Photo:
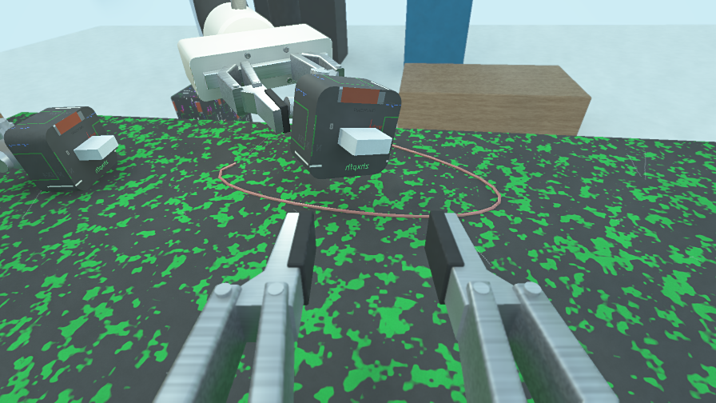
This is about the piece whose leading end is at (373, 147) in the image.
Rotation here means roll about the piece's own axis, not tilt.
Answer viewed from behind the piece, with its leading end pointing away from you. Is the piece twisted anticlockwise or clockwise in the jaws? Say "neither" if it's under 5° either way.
Anticlockwise
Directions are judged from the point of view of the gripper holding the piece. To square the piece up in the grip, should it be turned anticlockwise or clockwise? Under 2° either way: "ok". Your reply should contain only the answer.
Clockwise
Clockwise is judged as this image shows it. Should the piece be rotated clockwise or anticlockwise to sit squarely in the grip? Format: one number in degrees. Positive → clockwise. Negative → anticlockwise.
-14.0
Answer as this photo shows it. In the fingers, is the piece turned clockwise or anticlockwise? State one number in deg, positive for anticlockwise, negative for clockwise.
-14.0
